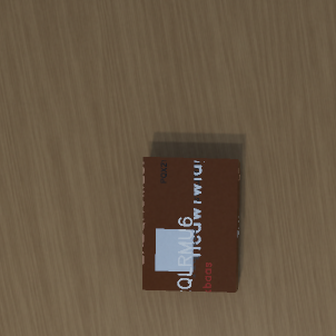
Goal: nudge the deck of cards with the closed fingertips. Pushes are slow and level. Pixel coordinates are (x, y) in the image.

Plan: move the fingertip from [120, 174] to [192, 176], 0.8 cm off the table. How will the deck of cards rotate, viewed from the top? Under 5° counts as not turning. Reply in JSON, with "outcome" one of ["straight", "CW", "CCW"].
{"outcome": "CW"}
